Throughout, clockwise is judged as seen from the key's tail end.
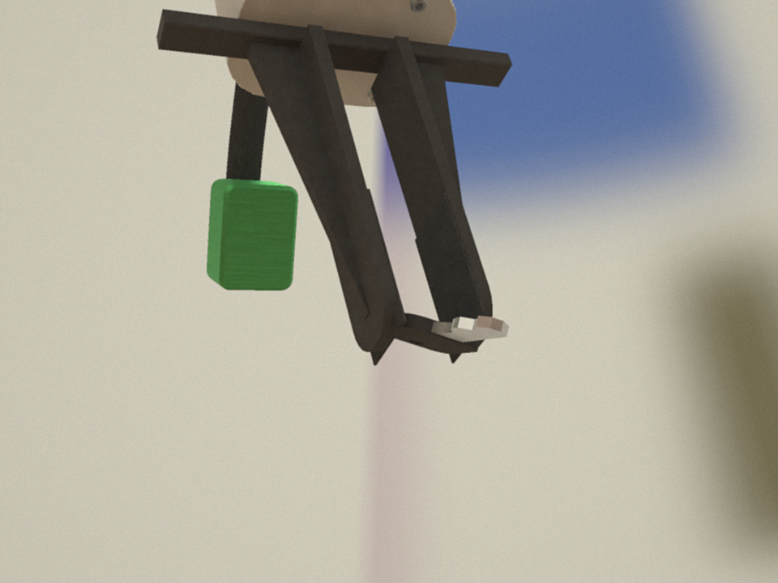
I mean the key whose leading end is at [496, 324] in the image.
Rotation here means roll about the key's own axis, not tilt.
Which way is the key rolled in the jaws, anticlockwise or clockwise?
anticlockwise
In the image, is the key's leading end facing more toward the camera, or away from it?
toward
